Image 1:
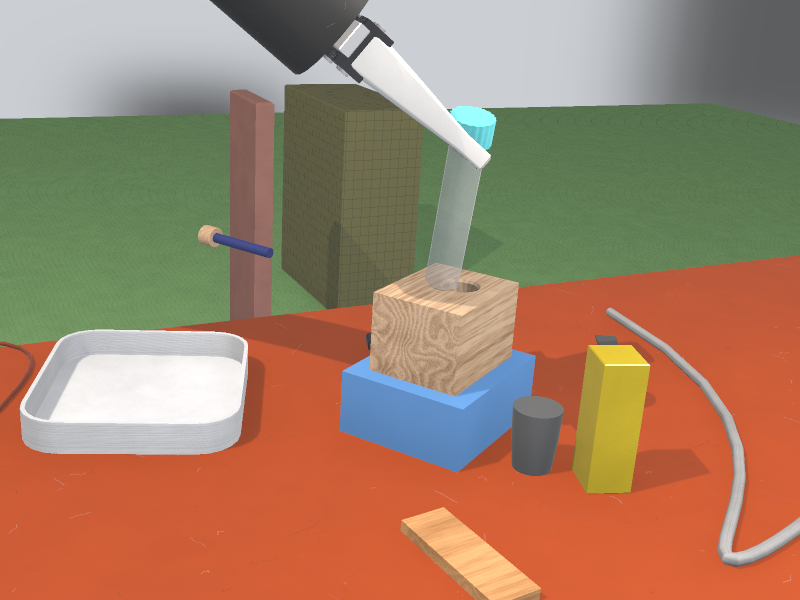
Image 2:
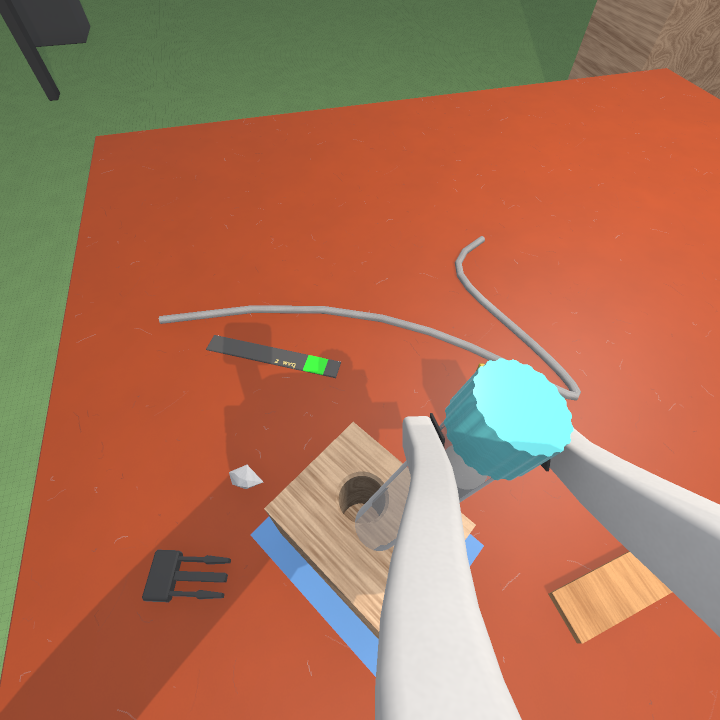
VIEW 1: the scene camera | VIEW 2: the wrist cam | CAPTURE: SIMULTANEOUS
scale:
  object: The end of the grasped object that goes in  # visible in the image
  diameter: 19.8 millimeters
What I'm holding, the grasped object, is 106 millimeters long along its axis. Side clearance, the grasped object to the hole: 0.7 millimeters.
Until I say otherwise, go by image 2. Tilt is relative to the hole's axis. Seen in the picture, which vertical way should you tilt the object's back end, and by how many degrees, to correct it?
Down, 1.5°
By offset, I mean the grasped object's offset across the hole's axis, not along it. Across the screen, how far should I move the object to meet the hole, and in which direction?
6.1 mm to the left
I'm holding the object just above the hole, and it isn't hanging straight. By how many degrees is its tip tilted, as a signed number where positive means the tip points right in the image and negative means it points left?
-15.5°
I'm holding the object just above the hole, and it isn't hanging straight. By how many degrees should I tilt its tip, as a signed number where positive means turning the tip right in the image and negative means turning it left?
15.5°
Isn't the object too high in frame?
No
